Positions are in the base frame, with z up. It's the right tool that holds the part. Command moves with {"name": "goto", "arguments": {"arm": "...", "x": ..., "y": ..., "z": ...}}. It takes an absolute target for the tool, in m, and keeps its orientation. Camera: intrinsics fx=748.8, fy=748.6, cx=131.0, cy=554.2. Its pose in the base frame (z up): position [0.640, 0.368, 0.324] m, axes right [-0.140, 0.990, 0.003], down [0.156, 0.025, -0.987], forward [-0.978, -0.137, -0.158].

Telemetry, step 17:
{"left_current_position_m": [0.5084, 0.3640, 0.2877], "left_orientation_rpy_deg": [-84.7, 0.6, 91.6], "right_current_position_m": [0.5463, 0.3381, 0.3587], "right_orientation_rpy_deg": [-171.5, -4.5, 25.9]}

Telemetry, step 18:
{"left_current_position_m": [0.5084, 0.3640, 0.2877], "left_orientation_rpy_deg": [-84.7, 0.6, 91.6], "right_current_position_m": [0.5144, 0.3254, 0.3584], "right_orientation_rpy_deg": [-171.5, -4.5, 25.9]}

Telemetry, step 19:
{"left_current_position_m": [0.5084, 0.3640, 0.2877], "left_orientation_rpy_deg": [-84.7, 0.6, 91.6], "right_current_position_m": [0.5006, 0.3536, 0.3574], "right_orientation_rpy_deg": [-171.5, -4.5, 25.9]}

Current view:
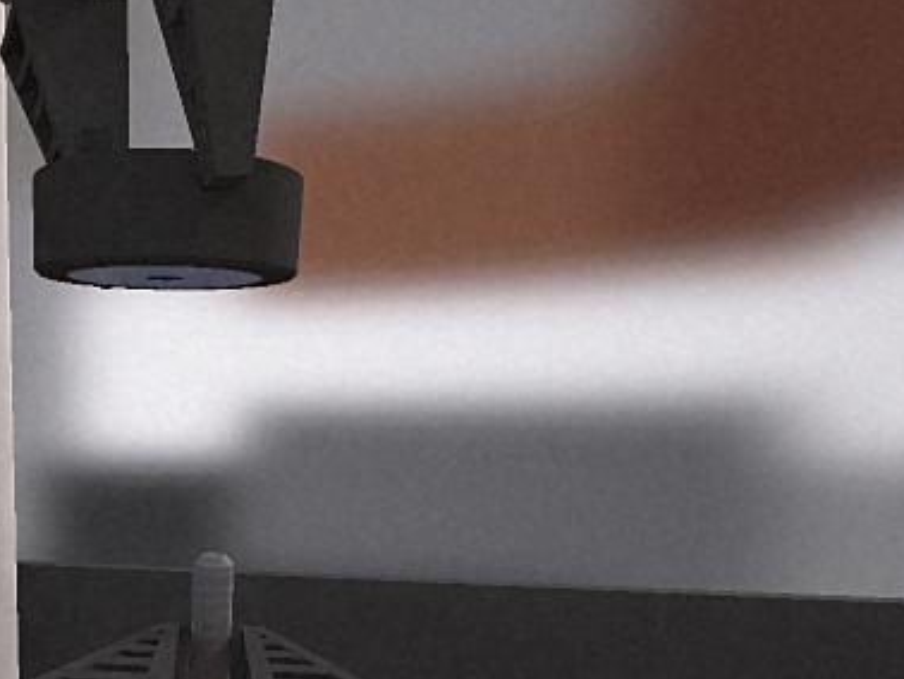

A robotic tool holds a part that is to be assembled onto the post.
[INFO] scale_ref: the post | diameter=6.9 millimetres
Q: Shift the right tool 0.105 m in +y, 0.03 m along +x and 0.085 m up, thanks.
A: {"name": "goto", "arguments": {"arm": "right", "x": 0.5306, "y": 0.4586, "z": 0.4424}}
